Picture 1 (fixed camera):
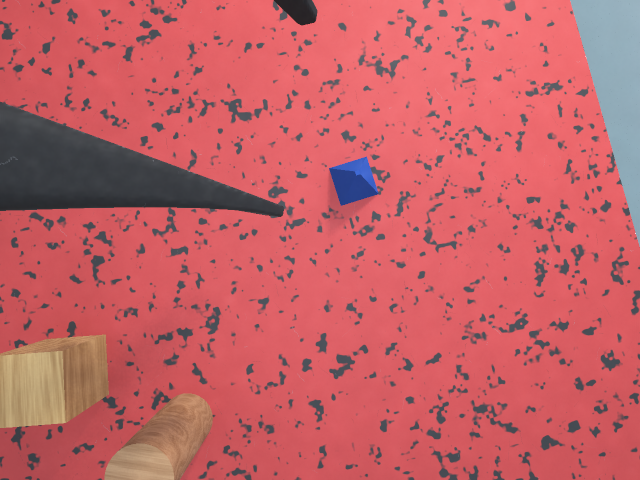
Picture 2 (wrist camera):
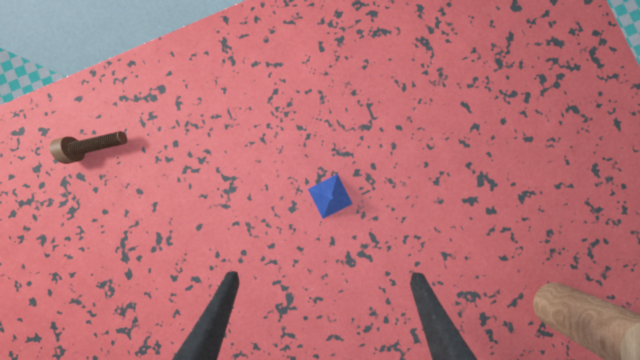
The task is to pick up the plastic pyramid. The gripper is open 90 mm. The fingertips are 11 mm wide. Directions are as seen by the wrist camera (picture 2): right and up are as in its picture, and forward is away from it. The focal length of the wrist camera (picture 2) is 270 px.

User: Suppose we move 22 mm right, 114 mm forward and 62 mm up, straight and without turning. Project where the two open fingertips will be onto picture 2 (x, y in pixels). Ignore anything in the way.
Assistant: [298, 168] and [393, 168]

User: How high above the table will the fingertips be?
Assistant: -11 mm

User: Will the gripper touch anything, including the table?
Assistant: Yes

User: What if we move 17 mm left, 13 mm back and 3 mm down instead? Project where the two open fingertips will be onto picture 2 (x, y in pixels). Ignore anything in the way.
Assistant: [194, 292] and [384, 294]

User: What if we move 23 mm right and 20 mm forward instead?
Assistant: [287, 265] and [438, 266]

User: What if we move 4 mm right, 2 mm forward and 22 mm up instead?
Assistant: [248, 233] and [417, 234]
